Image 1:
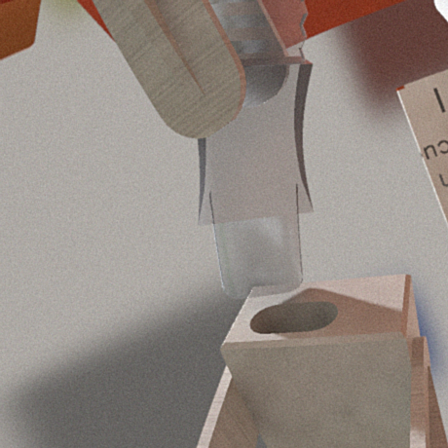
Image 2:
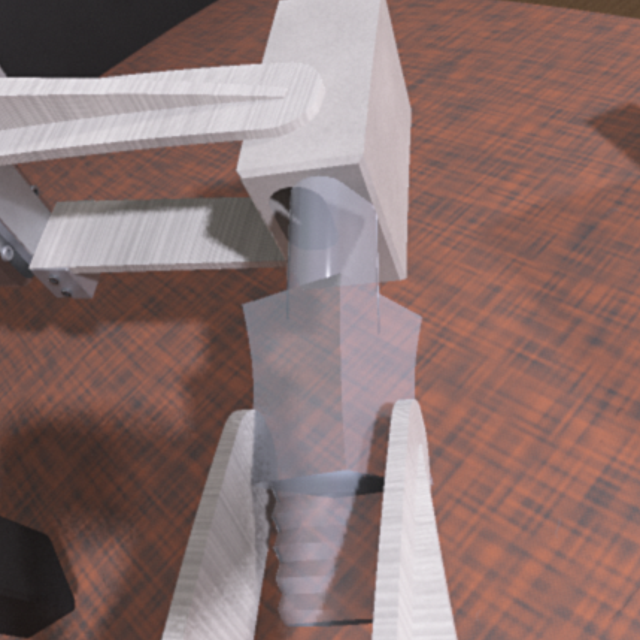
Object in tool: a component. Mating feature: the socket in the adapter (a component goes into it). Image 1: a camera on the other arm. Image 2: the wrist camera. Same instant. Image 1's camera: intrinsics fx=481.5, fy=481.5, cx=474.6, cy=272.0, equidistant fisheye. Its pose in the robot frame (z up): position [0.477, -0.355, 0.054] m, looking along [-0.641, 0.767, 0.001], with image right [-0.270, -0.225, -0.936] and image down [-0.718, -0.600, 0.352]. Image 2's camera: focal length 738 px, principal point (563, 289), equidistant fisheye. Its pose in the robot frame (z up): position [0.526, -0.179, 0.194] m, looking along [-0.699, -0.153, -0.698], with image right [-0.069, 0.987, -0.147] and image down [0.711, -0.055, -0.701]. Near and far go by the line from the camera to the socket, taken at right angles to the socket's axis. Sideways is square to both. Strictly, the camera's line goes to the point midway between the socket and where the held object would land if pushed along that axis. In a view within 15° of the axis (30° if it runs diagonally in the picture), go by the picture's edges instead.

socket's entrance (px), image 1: (292, 317)
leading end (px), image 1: (263, 285)
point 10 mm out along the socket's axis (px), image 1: (282, 284)
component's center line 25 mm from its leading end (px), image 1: (254, 200)
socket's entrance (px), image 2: (304, 220)
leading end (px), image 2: (335, 200)
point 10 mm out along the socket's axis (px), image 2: (300, 256)
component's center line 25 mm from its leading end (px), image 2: (334, 311)
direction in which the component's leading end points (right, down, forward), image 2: [-0.12, -0.92, 0.37]
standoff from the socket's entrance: 4 mm
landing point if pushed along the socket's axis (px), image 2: (336, 186)
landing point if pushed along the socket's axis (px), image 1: (267, 297)

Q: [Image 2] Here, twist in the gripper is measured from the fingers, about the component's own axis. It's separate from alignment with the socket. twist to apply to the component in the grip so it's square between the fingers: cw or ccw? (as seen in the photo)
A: cw

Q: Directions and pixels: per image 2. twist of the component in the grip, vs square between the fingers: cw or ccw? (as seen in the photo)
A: ccw

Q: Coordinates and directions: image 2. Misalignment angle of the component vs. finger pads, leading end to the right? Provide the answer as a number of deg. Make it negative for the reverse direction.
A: -1

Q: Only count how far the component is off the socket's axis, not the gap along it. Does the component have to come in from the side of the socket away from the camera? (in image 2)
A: No

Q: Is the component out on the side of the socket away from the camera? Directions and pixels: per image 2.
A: No

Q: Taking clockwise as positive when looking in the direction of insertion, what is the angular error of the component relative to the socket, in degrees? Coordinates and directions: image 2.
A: -22°

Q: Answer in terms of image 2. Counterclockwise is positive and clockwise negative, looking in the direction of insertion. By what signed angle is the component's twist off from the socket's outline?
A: +22°

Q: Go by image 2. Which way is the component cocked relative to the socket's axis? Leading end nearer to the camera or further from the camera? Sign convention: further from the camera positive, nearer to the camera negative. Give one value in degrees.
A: -8

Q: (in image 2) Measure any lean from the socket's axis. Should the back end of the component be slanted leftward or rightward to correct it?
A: It should be slanted leftward.

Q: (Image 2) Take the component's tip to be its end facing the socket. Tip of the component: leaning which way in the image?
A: Left

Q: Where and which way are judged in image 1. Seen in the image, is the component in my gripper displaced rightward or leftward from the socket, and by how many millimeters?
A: Leftward, 5 mm

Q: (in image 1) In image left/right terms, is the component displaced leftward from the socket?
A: Yes
